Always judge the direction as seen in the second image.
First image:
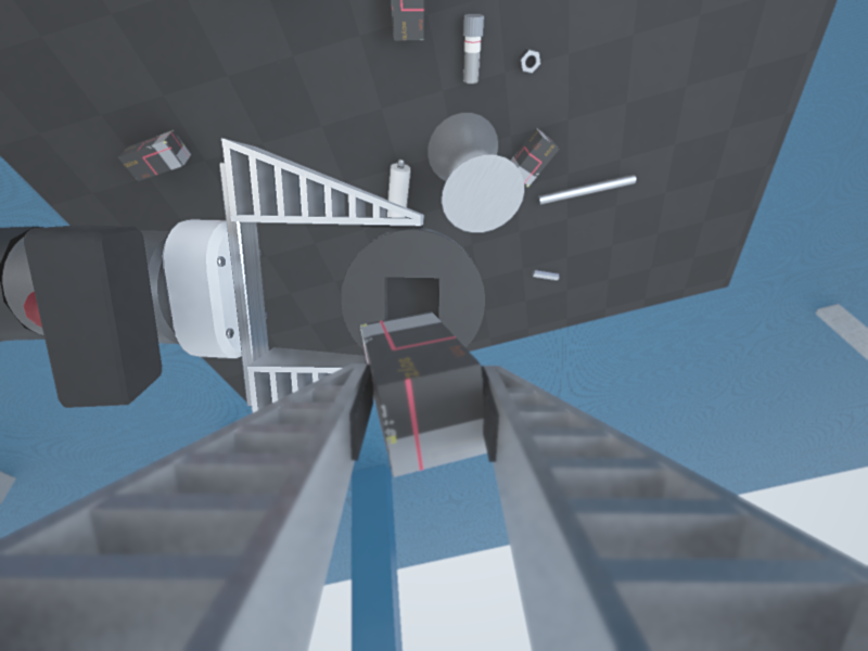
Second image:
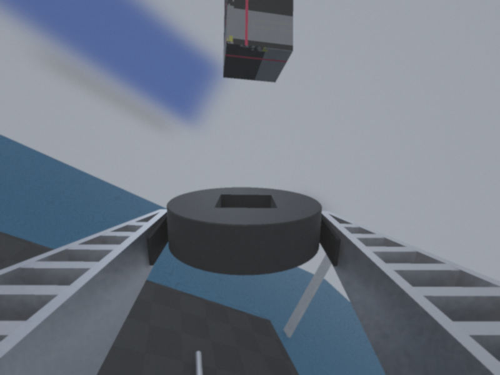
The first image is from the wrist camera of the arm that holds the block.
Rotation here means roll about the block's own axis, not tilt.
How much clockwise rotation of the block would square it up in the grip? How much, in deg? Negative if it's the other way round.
-8
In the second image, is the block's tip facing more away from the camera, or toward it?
Toward
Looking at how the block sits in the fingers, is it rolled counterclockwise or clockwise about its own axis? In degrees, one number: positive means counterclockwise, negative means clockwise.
-8
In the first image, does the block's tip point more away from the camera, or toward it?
Away
